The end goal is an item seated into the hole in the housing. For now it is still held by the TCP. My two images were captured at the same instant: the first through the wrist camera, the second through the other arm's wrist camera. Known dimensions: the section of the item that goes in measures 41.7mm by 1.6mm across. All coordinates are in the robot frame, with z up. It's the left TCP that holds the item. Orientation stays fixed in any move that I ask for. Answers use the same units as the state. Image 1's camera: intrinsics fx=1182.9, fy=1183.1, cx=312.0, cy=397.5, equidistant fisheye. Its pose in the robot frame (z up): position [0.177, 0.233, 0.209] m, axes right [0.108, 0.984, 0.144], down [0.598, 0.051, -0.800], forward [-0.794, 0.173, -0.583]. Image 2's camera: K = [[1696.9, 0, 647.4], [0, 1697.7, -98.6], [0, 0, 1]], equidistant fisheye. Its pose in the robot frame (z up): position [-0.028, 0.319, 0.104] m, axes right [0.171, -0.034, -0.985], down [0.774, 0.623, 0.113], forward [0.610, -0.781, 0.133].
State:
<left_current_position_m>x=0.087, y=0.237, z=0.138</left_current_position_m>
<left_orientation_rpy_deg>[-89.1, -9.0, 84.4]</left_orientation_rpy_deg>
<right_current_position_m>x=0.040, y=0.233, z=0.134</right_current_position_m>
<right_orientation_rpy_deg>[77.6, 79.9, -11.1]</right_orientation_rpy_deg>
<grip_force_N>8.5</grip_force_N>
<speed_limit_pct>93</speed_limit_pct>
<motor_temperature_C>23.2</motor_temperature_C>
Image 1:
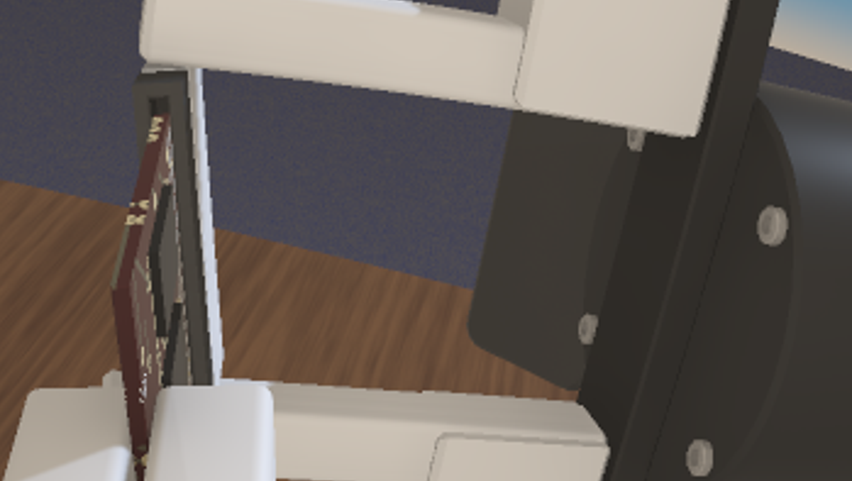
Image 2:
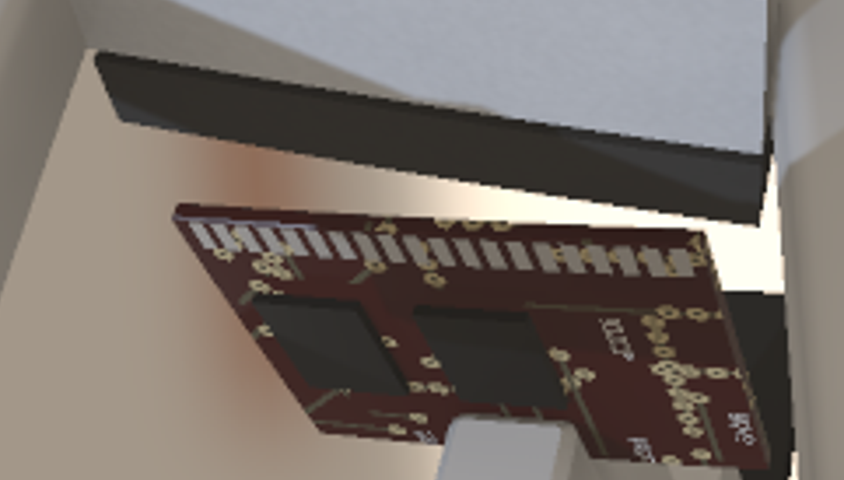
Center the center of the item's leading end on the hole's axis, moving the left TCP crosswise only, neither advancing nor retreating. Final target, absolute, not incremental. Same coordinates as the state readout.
x=0.087, y=0.236, z=0.136
